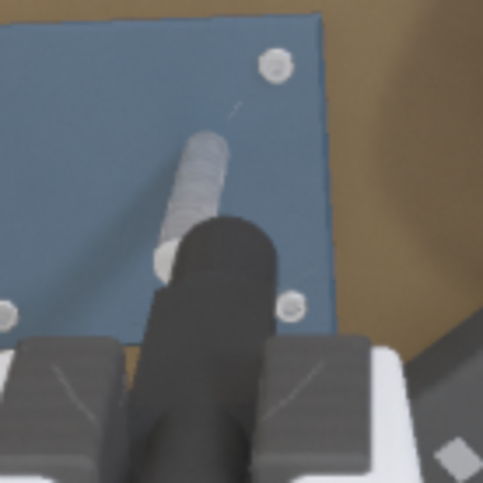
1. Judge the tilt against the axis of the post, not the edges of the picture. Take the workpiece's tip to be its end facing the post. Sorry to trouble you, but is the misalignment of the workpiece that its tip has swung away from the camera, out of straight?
Yes
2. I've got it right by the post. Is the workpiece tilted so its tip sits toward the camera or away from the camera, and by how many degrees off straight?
Tip away from the camera, 4°
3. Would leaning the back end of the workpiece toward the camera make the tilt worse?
Yes
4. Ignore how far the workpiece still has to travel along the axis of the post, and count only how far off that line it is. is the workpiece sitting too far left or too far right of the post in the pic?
too far right
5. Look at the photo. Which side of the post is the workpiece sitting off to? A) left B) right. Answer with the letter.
B
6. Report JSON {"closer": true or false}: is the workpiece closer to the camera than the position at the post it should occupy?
{"closer": true}
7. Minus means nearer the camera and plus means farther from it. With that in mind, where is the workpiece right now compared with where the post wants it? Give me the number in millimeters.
-6.5 mm
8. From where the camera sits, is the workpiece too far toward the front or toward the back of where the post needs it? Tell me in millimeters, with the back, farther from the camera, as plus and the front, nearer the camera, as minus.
-6.5 mm
